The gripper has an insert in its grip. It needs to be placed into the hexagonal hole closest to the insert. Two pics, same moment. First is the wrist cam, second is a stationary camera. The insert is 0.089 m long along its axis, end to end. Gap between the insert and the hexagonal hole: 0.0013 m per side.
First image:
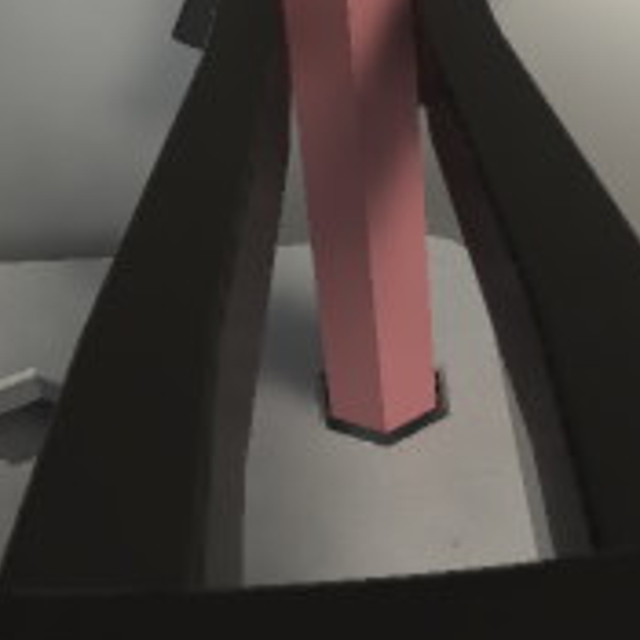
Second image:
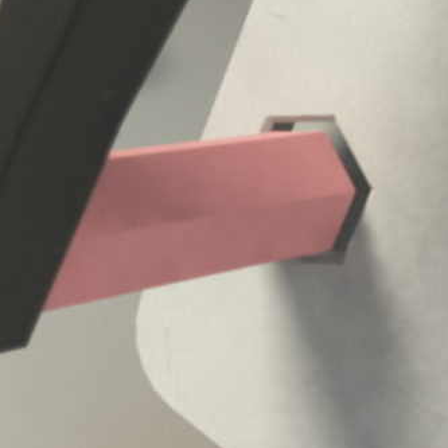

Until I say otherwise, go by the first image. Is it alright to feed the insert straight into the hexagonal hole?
Yes. It's lined up and straight, so slide it straight in.
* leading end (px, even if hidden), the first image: (382, 394)
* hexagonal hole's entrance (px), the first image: (382, 394)
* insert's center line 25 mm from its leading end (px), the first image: (371, 275)
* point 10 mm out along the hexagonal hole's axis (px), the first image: (377, 349)
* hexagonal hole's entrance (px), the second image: (304, 189)
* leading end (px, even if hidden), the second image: (303, 189)
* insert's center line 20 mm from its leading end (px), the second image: (210, 205)
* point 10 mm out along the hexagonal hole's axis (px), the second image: (259, 197)
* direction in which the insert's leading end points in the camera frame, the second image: [0.54, -0.10, 0.83]
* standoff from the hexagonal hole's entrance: 0 mm
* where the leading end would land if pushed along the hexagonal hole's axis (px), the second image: (304, 189)
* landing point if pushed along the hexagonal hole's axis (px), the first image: (382, 394)
